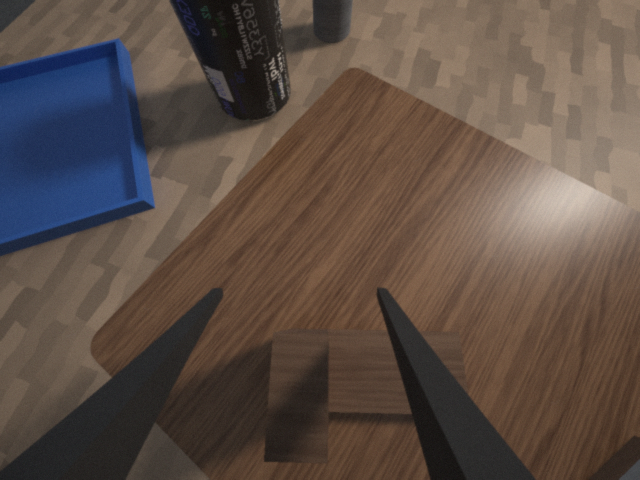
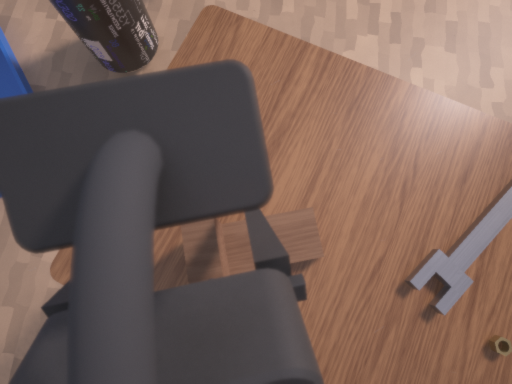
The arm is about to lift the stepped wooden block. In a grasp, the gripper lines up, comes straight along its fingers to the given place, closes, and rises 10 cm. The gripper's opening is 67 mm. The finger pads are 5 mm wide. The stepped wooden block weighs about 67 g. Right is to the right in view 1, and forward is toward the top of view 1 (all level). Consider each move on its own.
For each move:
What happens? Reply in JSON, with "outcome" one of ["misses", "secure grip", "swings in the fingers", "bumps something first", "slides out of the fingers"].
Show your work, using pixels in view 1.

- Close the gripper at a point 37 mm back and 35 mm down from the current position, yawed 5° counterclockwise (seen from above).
Open fingertips: [239, 376] and [367, 363]
Their height above the table: 29 mm
Way in: clear.
The fingers overlap it by 40 mm from their tips.
Width at the pads: 24 mm
Once gripped, the pads press on it head-on.
Weight: about 67 g
Center of mass: [345, 372]
The pads can hold that.
Answer: {"outcome": "secure grip"}

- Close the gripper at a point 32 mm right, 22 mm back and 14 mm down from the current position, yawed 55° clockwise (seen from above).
Open fingertips: [329, 283] and [420, 413]
Their height above the table: 50 mm
Way in: clear.
The fingers overlap it by 24 mm from their tips.
They meet a corner or a slope.
That's too steep for friction to hold.
Answer: {"outcome": "slides out of the fingers"}
